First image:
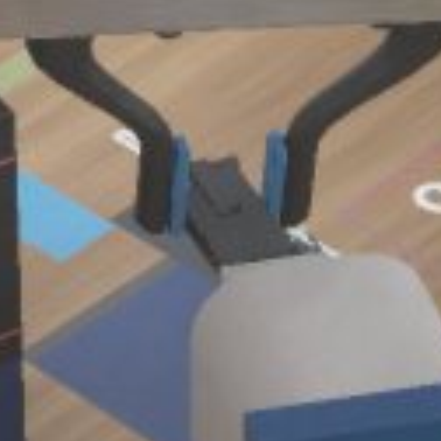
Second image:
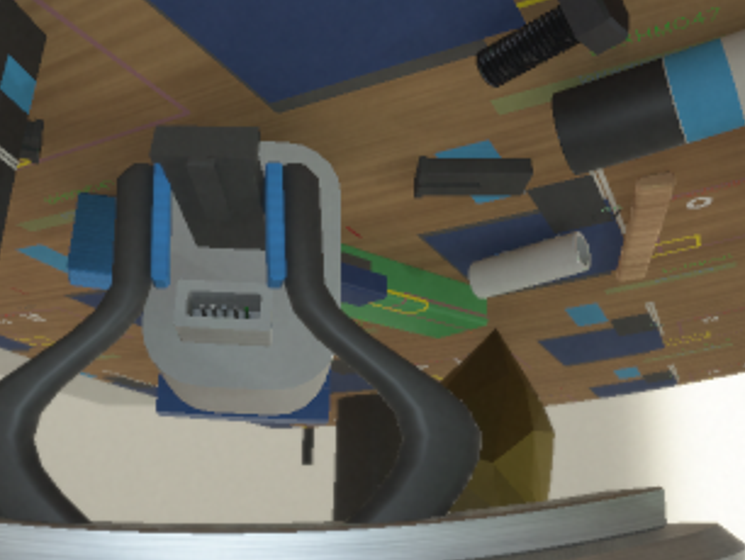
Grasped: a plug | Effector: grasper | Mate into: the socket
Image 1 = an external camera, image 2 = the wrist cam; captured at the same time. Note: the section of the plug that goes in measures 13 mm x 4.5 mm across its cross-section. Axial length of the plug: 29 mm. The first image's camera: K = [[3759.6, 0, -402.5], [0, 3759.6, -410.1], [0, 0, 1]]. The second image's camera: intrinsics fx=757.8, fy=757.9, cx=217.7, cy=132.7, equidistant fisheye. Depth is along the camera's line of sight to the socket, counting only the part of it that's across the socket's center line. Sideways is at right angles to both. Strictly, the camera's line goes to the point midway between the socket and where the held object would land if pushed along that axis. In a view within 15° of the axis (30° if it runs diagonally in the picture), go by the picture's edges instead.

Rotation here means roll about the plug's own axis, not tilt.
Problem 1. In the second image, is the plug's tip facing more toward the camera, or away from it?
away

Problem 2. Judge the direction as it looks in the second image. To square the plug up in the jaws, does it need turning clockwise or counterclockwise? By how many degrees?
8° counterclockwise

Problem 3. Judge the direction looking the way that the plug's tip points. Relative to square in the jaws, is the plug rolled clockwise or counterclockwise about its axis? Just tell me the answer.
clockwise

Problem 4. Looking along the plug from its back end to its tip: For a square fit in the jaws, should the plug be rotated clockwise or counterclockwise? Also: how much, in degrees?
8° counterclockwise
